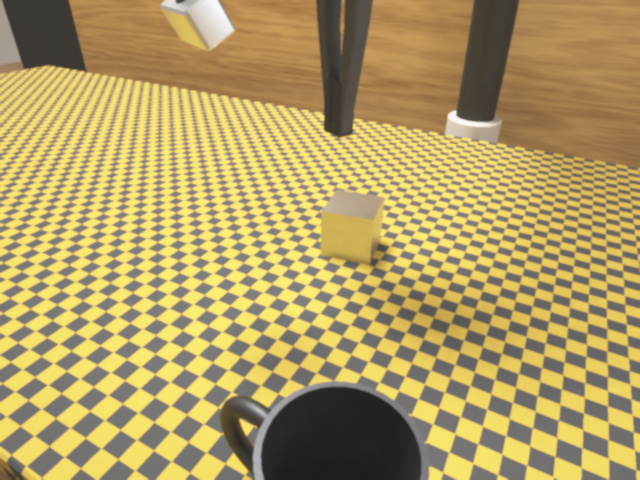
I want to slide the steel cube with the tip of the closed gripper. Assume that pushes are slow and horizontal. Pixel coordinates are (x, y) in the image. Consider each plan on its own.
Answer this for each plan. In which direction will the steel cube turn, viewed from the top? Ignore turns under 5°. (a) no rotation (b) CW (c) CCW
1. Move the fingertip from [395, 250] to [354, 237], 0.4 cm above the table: c
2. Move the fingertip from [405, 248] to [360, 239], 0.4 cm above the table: c
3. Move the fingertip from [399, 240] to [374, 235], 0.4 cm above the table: c
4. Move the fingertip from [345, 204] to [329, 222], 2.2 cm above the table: c
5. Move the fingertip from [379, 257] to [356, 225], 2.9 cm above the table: c
